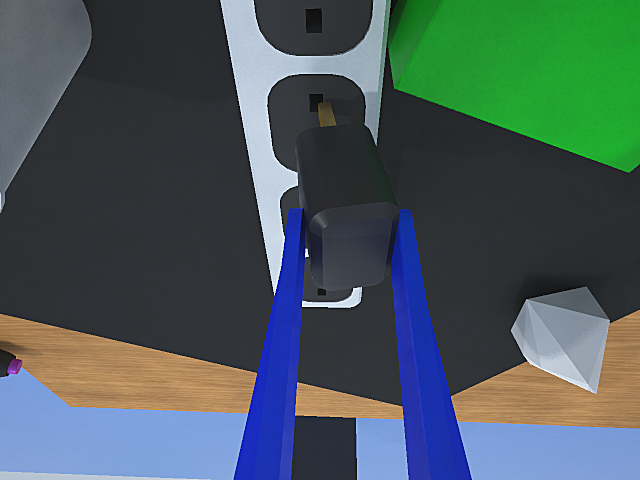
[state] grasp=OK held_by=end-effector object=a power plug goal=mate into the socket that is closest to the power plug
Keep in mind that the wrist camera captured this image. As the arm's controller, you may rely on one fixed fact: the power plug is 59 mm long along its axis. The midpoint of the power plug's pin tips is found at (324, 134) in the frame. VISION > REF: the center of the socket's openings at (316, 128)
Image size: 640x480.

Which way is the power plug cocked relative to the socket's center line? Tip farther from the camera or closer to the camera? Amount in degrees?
0.5° farther

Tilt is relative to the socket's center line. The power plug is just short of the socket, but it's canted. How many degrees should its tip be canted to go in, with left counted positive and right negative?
-10.2°

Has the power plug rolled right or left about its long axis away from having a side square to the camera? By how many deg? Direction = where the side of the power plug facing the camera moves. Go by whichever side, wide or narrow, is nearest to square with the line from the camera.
11.0° right

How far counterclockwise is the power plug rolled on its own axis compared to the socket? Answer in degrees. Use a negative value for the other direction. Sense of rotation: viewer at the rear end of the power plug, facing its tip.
0.0
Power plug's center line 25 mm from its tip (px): (335, 179)
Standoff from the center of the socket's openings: 2.5 mm
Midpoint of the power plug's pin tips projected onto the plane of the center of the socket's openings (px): (324, 130)
